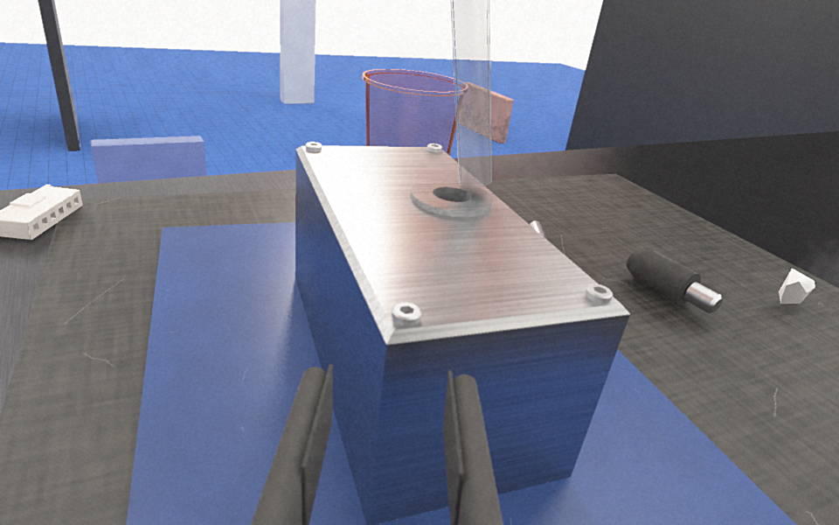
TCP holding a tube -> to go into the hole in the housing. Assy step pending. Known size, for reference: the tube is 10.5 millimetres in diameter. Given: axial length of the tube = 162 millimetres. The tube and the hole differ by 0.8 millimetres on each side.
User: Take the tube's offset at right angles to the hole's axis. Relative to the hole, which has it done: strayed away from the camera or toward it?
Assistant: away

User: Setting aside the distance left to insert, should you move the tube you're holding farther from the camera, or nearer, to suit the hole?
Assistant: Nearer

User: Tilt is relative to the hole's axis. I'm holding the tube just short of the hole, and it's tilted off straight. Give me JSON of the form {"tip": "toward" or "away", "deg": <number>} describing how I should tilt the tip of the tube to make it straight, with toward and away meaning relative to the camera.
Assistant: {"tip": "toward", "deg": 4}

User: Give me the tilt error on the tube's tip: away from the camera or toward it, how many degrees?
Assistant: Away from the camera, 4°

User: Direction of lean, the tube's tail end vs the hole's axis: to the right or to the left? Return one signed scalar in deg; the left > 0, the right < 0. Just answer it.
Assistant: 11

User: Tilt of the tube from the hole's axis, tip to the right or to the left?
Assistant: right
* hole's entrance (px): (452, 194)
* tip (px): (475, 181)
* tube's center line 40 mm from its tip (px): (471, 47)
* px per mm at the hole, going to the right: 3.3
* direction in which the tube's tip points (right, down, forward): [0.08, 0.85, 0.51]
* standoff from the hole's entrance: 2.2 mm
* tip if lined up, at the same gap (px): (453, 187)
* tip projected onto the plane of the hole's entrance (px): (474, 187)
